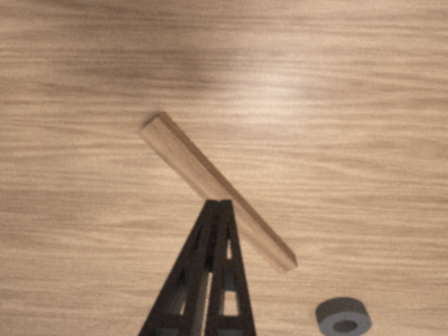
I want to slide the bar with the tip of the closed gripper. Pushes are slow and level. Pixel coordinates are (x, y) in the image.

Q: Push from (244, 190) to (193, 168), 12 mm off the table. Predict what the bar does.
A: It slides, and turns counterclockwise by about 10° (seen from above).
